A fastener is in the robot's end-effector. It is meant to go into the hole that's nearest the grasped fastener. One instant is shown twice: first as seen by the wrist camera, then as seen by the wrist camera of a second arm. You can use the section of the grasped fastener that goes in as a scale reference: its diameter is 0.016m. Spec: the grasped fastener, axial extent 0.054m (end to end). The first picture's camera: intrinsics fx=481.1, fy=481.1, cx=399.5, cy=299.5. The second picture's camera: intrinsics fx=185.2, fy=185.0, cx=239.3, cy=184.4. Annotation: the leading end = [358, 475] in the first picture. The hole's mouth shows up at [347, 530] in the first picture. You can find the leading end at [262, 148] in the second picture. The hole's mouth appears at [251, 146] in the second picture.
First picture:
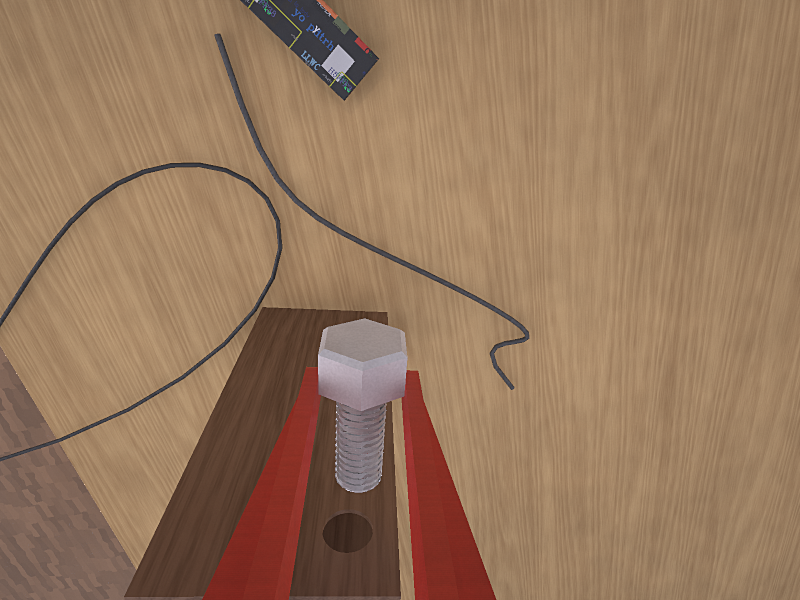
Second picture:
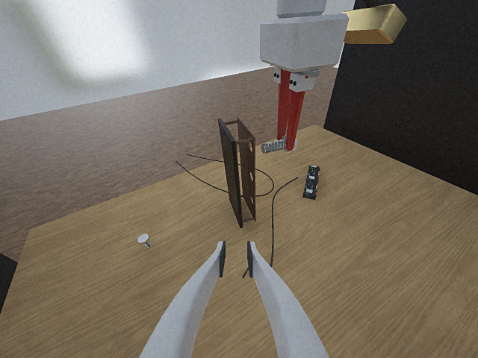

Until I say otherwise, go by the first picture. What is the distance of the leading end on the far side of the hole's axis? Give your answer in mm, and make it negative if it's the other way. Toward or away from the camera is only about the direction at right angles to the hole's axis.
+7
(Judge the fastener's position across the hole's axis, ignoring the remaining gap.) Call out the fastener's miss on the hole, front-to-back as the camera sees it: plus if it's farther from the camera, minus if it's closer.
+7 mm
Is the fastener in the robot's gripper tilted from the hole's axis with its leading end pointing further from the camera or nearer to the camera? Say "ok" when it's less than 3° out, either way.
ok
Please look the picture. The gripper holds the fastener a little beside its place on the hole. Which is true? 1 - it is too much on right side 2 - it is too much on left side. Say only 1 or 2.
1
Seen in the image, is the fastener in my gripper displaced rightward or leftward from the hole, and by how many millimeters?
Rightward, 3 mm
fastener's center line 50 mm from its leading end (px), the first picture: [363, 349]
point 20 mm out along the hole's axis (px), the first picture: [349, 487]
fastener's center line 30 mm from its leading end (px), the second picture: [280, 144]
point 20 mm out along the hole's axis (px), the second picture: [263, 143]
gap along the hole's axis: 18 mm
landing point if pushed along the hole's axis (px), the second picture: [252, 151]
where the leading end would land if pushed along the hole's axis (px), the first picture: [357, 512]
